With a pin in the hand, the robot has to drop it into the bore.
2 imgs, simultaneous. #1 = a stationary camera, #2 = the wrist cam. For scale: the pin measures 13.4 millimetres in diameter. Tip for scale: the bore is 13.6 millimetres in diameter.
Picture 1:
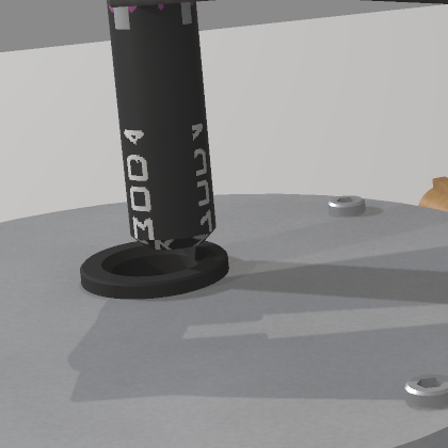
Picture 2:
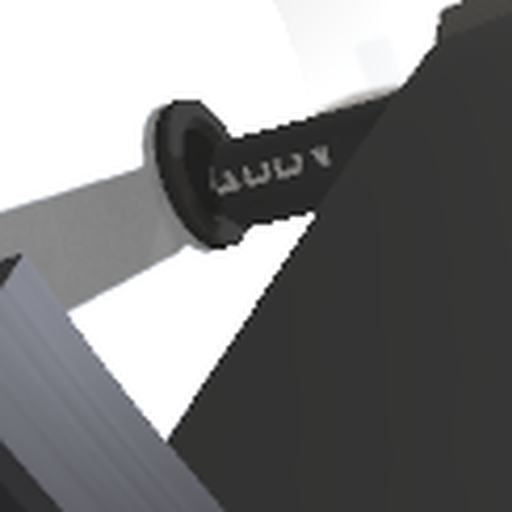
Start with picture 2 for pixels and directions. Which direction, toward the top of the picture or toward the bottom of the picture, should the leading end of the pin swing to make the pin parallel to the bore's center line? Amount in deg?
4° down
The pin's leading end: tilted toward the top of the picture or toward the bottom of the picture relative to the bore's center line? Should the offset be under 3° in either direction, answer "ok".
Up
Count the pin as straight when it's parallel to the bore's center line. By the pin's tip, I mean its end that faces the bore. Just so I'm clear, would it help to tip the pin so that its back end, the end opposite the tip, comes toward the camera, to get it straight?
Yes
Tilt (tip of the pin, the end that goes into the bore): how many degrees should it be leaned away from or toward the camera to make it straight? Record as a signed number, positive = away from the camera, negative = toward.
2°
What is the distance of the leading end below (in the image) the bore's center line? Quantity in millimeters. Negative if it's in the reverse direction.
2.9
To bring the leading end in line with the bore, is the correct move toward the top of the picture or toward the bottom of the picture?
Up
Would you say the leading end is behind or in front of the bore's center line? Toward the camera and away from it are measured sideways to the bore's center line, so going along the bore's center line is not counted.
In front
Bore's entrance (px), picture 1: (153, 259)
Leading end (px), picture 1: (174, 242)
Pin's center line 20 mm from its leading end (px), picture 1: (162, 116)
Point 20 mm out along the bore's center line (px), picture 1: (140, 134)
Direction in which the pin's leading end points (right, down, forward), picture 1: [0.07, 0.97, 0.24]
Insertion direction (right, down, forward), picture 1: [0.07, 0.94, 0.32]
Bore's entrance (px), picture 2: (212, 170)
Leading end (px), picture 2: (224, 187)
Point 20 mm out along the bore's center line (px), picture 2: (332, 128)
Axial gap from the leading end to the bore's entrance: 2.0 mm
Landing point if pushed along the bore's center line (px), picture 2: (212, 191)
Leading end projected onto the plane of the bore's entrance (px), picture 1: (175, 254)
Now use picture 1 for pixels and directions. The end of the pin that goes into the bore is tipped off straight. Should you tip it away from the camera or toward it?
away
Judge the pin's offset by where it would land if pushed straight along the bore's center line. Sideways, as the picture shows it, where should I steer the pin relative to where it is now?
Further left
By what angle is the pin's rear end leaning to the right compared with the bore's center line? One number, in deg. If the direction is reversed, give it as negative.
1
